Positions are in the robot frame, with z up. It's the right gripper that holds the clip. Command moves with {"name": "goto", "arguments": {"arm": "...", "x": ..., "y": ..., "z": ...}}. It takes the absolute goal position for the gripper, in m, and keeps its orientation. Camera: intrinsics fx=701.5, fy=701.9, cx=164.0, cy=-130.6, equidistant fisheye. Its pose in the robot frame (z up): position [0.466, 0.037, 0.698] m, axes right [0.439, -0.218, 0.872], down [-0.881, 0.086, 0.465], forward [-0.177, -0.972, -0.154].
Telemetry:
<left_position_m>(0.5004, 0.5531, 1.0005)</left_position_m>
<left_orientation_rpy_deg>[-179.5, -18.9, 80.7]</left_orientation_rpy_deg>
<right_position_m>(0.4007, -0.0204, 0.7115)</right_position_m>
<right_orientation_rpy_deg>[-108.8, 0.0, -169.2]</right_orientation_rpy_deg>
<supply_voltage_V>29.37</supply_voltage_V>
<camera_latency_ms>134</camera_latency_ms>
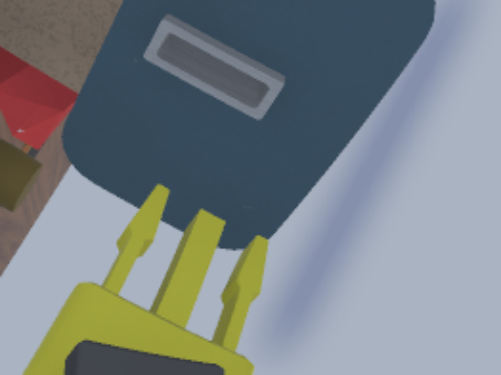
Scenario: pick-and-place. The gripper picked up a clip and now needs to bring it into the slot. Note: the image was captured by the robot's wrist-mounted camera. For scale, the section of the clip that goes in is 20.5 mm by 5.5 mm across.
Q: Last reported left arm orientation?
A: [-179.5, -18.9, 80.7]
